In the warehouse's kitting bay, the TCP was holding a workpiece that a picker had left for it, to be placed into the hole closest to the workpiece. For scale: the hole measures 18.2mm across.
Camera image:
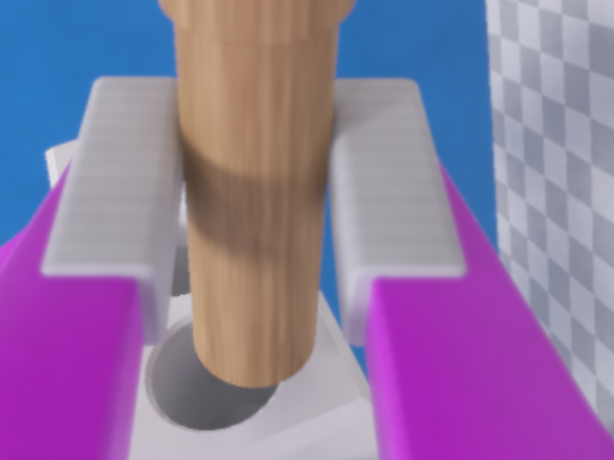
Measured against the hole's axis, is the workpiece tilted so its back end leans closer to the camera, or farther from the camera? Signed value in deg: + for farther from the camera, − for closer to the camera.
-3
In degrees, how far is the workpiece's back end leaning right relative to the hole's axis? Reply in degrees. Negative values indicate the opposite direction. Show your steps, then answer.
Tip at (254, 333)
30 mm back along its center line: (255, 160)
If it were straight, that would be at (206, 162)
The difference has a component of 47.4 px right
At about 9.13 px/mm, that's 47.4 / 9.13 = 5.2 mm
Its back end leans asin(5.2 / 30) = 10° that way, so its tip points left
Answer: +10
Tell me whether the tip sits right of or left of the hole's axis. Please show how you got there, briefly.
Tip at (254, 333), hole at (216, 363)
Gap along the axis ≈ 4.4 mm
Pushed straight in, it lands at (260, 354)
Its miss has a component of 45.1 px right
Scale that way ≈ 7.55 px/mm
Offset = 45.1 / 7.55 = 6.0 mm
Answer: right
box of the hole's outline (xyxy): [150, 308, 283, 427]
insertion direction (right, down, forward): [0.17, 0.81, 0.56]
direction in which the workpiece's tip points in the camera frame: [-0.01, 0.82, 0.57]
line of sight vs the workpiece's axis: 37 deg
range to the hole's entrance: 11.6 cm
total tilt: 10 deg
